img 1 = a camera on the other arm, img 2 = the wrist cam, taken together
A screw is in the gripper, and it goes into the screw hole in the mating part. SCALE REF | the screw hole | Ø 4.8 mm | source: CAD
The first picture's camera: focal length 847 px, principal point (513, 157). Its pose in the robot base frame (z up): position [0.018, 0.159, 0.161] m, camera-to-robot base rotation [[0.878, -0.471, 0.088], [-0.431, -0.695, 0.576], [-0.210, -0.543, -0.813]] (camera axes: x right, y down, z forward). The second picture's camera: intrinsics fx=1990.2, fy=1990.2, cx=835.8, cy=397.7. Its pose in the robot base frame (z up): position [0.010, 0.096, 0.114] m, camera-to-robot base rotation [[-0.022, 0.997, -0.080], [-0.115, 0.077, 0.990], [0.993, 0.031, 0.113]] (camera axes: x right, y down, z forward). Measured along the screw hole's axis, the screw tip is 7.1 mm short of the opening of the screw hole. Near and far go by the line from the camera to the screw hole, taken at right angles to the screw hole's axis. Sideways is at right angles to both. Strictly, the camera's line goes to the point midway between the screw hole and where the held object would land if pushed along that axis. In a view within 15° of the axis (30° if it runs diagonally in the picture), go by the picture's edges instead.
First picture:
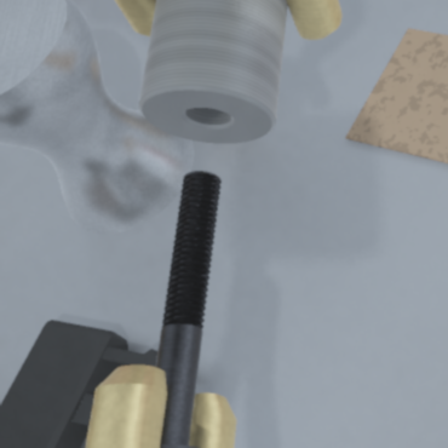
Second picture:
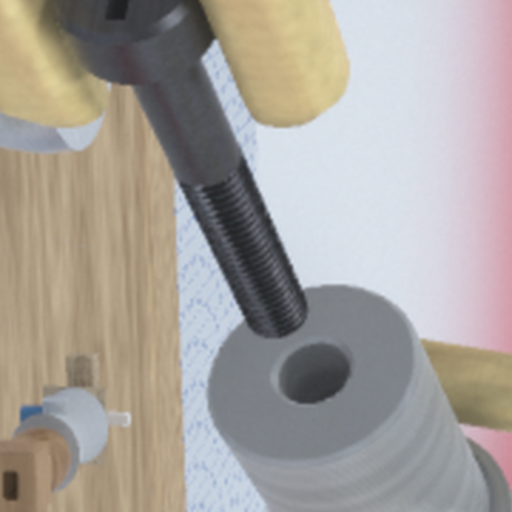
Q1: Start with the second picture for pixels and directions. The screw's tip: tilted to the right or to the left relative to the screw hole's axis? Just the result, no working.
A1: left

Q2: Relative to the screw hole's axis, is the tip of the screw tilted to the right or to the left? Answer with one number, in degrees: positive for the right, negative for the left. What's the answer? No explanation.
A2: -3

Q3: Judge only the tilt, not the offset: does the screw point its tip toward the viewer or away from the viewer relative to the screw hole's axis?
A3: away
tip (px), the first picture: (202, 178)
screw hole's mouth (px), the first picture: (208, 118)
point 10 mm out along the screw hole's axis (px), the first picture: (196, 203)
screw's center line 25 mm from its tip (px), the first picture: (170, 417)
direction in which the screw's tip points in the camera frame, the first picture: [-0.05, -0.88, 0.47]
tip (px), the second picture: (277, 313)
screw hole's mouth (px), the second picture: (312, 370)
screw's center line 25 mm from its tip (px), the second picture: (162, 64)
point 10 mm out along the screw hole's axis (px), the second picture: (263, 283)
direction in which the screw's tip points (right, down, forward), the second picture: [-0.01, 0.48, 0.88]
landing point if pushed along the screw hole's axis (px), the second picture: (311, 374)
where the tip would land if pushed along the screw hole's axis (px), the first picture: (210, 118)

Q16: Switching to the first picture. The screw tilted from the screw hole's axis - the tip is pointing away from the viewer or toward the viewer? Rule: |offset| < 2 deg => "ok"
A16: away

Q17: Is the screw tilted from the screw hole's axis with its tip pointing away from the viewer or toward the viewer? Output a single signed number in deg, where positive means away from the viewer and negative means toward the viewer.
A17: 6
